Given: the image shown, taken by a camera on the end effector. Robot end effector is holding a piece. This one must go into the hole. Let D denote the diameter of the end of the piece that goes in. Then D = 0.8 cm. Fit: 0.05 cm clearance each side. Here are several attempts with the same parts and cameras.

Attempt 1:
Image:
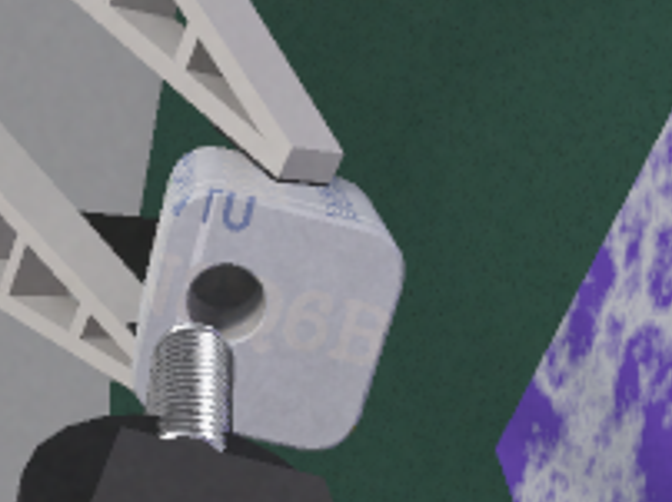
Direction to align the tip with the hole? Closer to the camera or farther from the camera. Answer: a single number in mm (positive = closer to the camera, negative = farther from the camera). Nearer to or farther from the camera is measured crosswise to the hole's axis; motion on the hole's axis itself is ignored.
-1

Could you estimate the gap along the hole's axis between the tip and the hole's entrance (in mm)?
22 mm

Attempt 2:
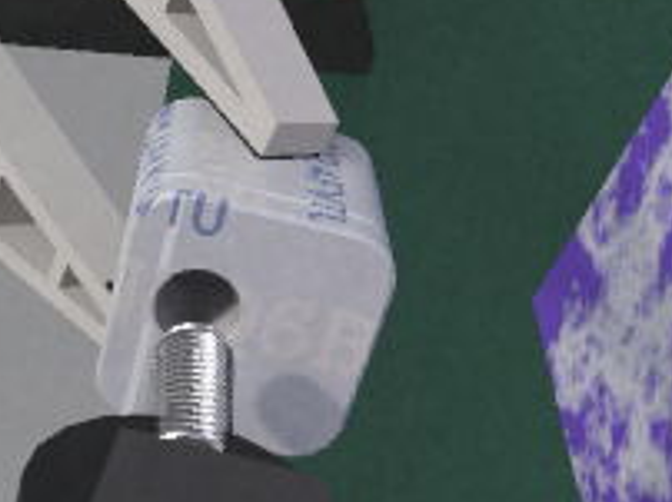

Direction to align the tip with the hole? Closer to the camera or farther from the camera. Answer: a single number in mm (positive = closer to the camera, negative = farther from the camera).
0

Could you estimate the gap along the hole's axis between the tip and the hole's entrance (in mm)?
10 mm

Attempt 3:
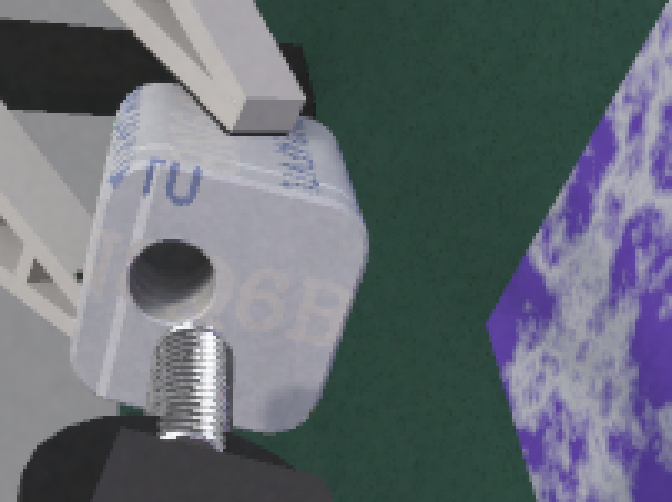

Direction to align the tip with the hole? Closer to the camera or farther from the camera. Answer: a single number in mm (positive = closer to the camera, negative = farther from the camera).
3

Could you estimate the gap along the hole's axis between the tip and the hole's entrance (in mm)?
11 mm

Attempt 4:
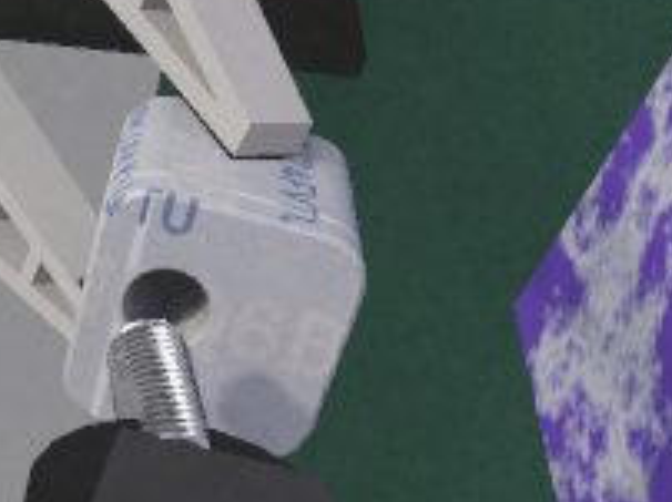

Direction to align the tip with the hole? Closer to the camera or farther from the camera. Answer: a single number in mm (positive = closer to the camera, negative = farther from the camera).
0

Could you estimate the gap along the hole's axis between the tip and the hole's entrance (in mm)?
10 mm

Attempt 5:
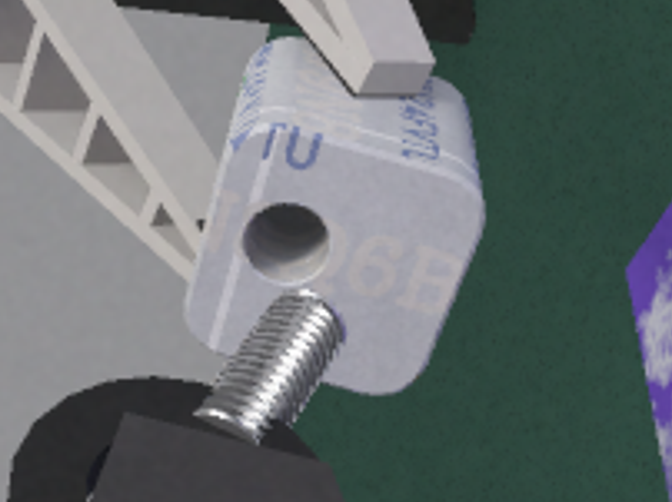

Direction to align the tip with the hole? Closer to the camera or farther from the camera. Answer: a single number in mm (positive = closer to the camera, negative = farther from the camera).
-1

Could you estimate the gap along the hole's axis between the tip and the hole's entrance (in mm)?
17 mm

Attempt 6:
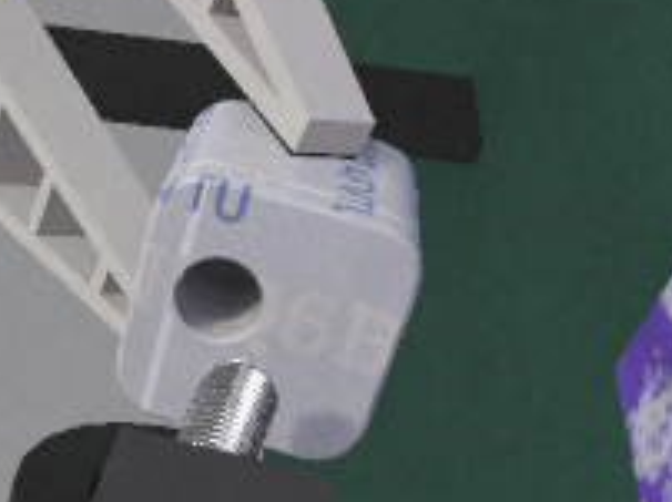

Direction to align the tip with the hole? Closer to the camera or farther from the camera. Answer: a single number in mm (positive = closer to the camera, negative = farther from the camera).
5

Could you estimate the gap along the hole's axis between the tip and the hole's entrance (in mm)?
9 mm

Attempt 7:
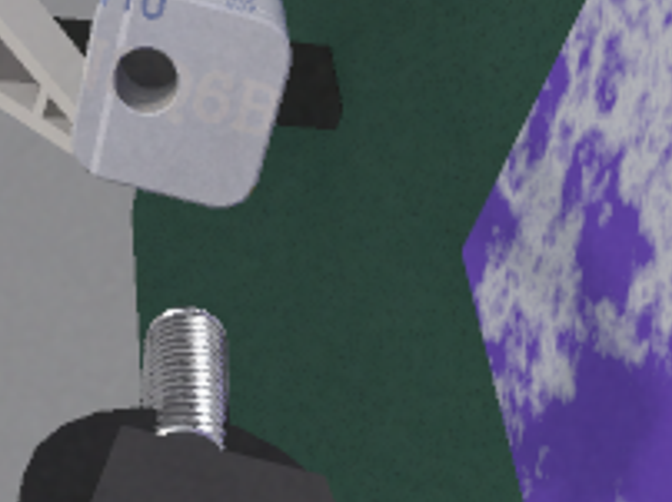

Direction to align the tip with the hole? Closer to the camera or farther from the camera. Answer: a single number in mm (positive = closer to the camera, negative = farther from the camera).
5

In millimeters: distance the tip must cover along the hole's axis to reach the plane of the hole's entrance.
Hard to tell when looking along the axis: probably 63 to 82 mm. A look from the side would help.

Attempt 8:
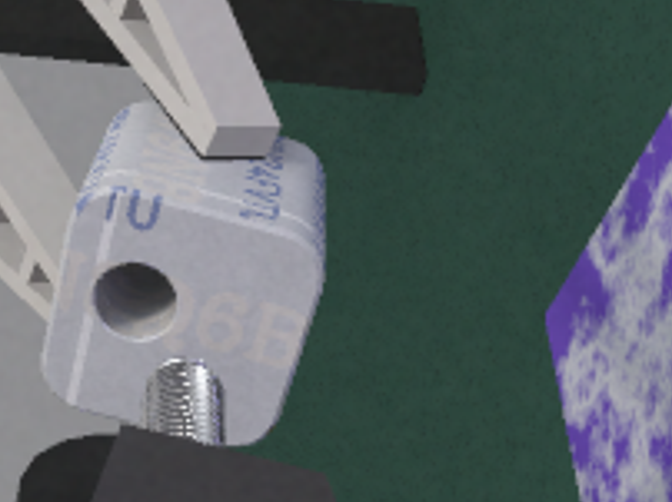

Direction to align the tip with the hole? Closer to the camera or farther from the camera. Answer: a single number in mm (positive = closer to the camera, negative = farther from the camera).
0

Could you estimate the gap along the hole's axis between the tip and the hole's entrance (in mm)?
15 mm
